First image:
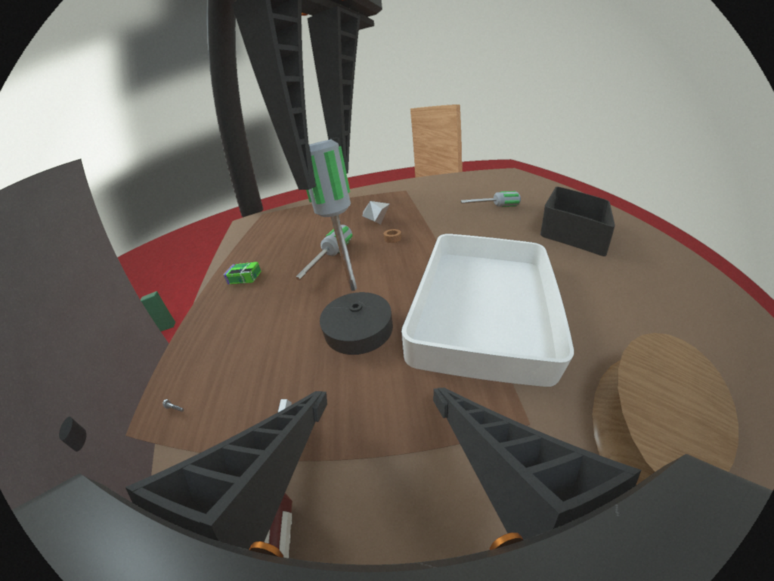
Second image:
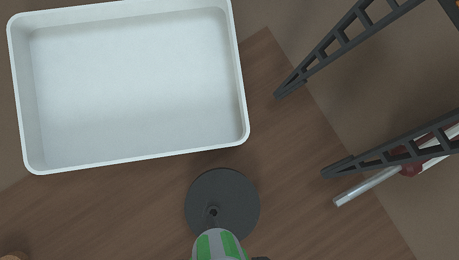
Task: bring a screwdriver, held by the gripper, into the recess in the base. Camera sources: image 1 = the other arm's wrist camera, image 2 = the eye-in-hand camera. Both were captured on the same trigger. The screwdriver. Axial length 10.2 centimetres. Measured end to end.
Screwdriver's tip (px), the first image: (353,289)
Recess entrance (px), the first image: (355,305)
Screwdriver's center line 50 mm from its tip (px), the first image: (337,225)
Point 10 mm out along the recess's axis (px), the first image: (353,295)
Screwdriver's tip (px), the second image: (210,217)
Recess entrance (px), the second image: (213,212)
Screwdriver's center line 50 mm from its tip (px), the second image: (214,243)
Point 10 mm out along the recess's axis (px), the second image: (213,215)
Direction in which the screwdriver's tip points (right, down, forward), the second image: [-0.11, 0.01, 0.99]
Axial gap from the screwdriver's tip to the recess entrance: 13.7 mm
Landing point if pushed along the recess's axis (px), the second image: (210,213)
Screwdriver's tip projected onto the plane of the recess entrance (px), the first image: (356,304)

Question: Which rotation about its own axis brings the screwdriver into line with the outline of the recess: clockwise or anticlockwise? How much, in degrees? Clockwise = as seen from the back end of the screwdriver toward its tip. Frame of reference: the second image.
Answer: Unclear from this view: somewhere between 19 degrees clockwise and 13 degrees anticlockwise. I'd look again from closer, or from another side.

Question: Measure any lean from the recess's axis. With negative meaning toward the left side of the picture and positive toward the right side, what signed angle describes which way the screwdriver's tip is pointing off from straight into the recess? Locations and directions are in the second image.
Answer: -3°

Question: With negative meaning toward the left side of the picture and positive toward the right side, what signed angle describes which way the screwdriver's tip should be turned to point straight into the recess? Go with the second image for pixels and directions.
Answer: +3°

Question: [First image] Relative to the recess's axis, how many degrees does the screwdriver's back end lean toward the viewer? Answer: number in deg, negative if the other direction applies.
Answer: 1

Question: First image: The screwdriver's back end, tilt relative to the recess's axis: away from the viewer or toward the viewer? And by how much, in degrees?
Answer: Toward, 1 degree

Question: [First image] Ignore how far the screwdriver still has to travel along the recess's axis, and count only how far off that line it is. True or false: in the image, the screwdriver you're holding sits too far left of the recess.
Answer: False

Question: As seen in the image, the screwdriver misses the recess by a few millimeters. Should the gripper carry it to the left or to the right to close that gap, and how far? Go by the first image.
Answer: To the left, 1.3 mm
